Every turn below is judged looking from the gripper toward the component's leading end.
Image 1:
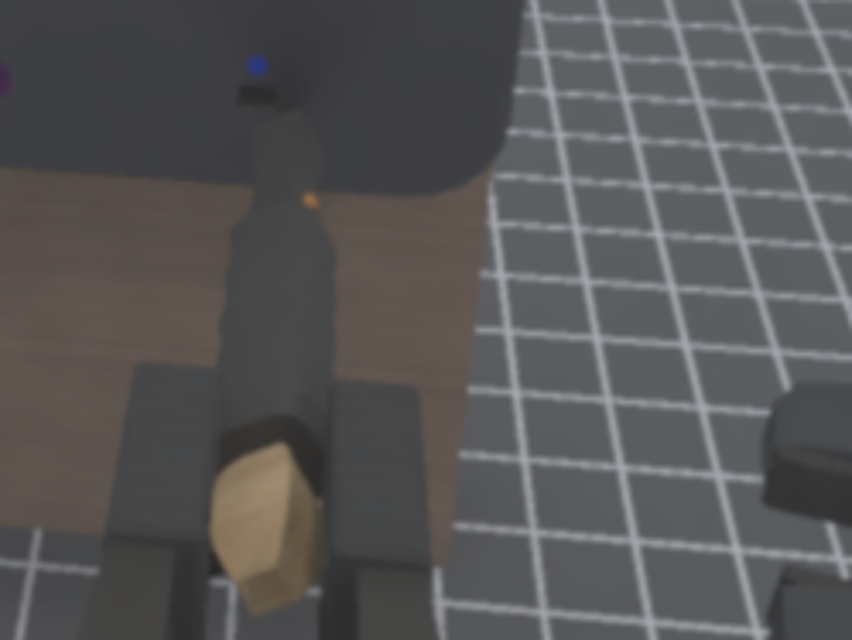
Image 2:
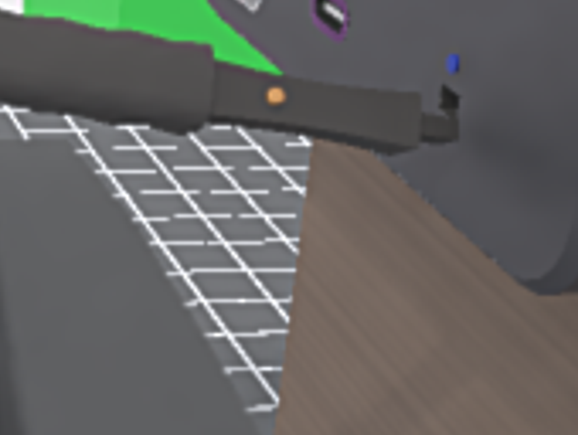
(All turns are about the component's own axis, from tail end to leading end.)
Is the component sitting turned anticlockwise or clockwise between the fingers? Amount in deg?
29.2 deg anticlockwise
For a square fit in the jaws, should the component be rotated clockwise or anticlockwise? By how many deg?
29.2 deg clockwise
